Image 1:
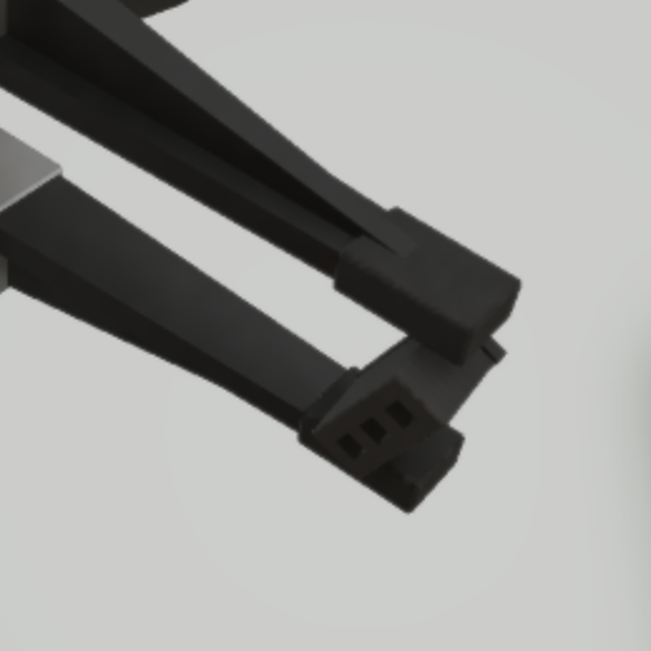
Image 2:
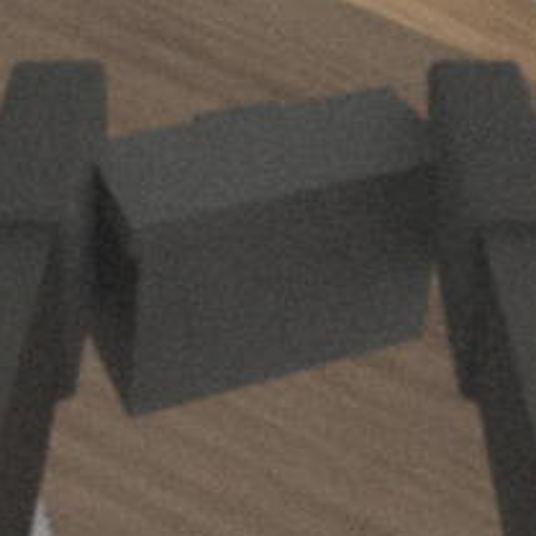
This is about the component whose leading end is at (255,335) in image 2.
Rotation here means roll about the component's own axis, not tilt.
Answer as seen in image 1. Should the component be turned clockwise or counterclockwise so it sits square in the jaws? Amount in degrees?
Counterclockwise, 25°

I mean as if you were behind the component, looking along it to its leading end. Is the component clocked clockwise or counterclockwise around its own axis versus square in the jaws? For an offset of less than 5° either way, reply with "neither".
Counterclockwise

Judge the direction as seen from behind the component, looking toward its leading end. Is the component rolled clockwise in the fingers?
No

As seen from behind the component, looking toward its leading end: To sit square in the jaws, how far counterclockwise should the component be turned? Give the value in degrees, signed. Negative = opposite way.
-25
